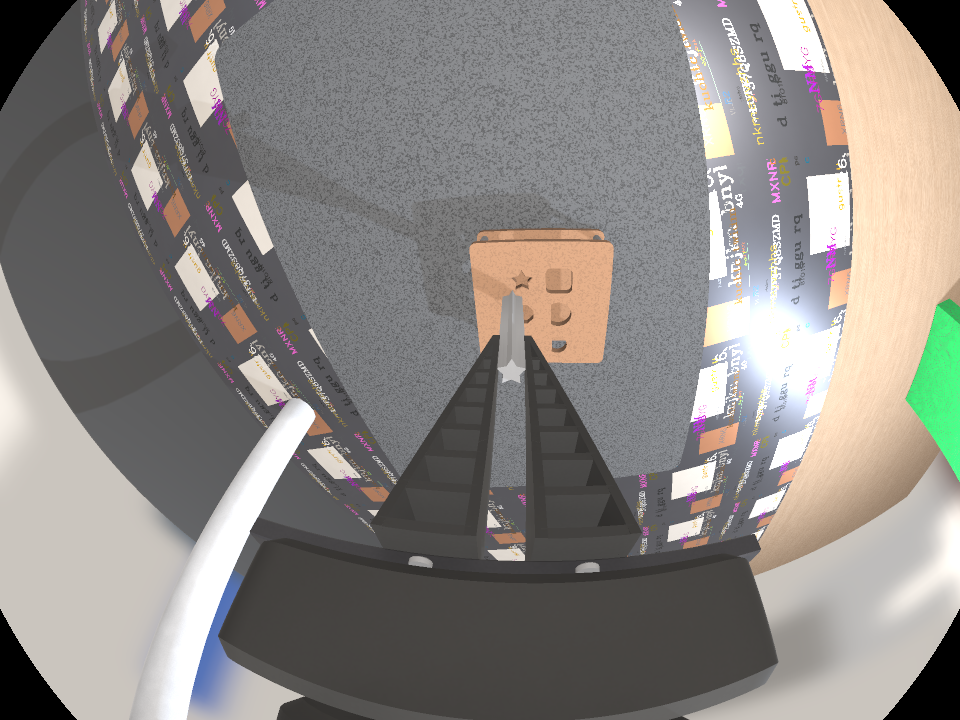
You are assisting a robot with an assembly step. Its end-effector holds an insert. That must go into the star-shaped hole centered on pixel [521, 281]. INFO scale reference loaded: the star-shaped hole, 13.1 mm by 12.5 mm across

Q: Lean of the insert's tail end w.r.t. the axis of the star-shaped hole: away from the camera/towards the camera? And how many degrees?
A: Towards, 5°
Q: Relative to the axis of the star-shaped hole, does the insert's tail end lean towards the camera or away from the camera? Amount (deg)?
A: Towards, 5°
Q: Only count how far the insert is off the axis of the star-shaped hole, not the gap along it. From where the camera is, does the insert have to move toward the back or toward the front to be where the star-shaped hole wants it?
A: front
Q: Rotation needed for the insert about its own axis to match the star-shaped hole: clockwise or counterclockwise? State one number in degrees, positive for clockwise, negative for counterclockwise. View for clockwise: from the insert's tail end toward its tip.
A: -3
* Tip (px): (512, 299)
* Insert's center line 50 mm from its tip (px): (512, 334)
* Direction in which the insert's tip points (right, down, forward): [0.09, -0.51, 0.85]
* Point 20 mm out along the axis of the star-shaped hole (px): (520, 293)
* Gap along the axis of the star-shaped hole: 4 mm
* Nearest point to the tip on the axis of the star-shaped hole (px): (521, 283)
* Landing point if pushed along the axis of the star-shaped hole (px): (512, 297)
